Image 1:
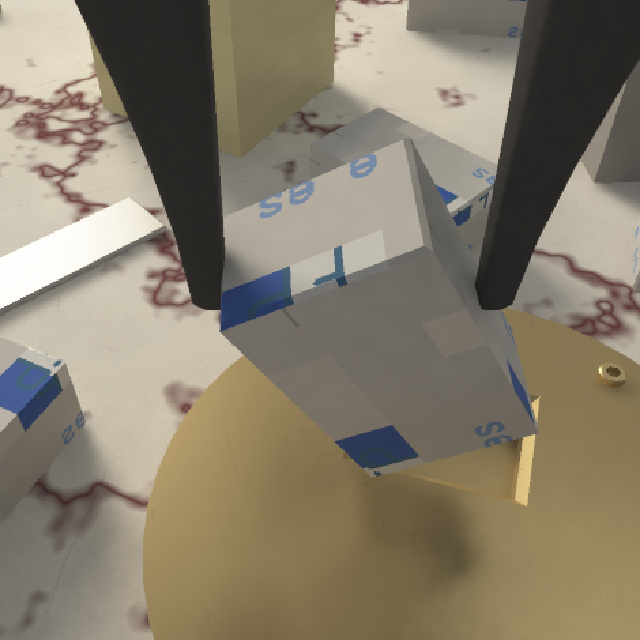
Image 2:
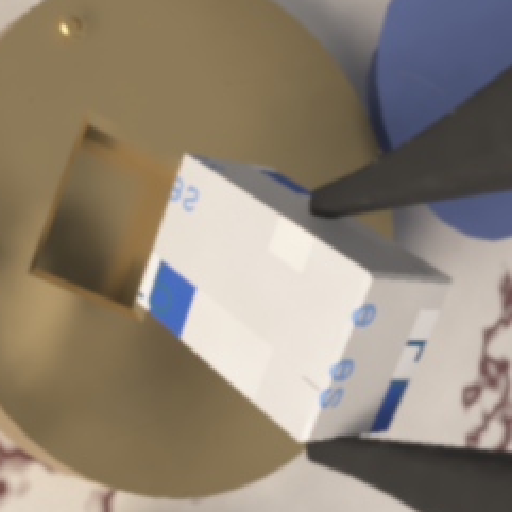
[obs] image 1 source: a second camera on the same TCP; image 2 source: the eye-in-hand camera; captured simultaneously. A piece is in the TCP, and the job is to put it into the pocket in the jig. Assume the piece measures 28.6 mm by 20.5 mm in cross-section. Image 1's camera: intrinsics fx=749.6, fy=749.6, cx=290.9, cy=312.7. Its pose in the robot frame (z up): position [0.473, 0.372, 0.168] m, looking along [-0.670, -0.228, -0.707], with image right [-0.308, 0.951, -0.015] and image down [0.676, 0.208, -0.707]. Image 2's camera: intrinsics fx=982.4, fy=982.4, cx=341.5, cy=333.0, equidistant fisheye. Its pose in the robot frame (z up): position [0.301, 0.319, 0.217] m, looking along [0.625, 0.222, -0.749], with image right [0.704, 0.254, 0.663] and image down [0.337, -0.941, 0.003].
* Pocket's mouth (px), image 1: (444, 426)
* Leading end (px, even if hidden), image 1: (444, 404)
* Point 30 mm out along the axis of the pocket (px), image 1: (467, 319)
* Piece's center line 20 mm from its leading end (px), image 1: (399, 345)
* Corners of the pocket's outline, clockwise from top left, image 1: (381, 367), (528, 401), (517, 494), (354, 452)
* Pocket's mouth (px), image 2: (114, 216)
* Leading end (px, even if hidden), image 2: (202, 230)
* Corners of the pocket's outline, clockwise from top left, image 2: (92, 121), (182, 170), (137, 309), (40, 267)
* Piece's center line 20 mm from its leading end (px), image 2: (267, 278)
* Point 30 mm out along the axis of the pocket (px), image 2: (197, 199)
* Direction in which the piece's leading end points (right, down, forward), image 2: [-0.65, -0.47, 0.59]
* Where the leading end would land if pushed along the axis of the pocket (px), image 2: (152, 238)
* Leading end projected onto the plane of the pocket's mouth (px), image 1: (431, 464)
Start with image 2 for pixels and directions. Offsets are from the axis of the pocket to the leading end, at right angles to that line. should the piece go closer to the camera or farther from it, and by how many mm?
closer to the camera, 7.7 mm
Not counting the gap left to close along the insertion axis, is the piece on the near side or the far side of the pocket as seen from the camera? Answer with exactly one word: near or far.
far
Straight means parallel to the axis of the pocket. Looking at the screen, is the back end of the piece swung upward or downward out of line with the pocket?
downward
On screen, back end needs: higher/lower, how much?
Higher, 29°
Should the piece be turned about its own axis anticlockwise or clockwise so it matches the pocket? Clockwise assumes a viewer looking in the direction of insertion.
Clockwise
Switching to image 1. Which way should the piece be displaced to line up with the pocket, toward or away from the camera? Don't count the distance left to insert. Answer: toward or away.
away
